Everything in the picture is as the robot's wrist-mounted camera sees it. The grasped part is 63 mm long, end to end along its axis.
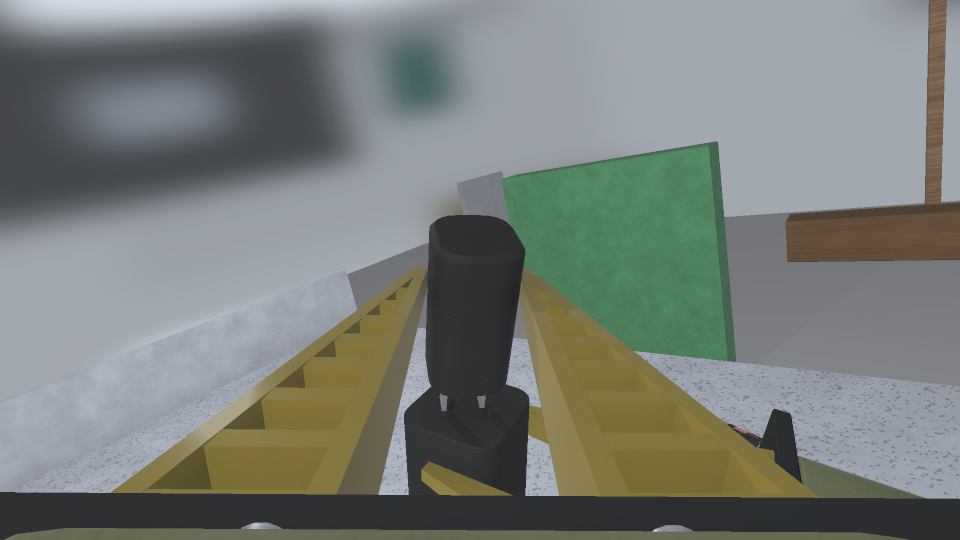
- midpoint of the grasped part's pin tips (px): (461, 403)
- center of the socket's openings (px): (469, 409)
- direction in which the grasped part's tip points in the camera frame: [-0.08, 0.87, 0.49]
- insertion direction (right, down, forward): [0.00, 0.94, 0.34]
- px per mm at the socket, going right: 3.0
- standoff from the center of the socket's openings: 1.3 mm
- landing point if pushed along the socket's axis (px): (461, 406)
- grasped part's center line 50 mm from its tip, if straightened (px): (459, 262)

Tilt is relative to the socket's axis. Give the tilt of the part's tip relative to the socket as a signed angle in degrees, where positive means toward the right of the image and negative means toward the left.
-4°

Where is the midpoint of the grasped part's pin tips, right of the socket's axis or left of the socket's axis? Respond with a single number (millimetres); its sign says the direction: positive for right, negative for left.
-2.5

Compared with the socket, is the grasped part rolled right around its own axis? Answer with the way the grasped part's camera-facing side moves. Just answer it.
yes

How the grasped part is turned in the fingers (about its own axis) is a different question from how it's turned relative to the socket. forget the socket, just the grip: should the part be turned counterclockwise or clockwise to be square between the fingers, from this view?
clockwise

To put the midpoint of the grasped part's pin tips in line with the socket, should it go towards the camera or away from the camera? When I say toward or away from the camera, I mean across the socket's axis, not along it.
towards

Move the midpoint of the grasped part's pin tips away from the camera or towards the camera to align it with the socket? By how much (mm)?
towards, 1.6 mm

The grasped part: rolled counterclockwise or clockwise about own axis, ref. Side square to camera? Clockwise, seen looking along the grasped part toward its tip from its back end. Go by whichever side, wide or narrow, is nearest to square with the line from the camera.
counterclockwise

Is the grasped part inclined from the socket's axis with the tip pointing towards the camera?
no

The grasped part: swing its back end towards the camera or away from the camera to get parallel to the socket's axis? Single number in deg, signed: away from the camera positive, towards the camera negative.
+10
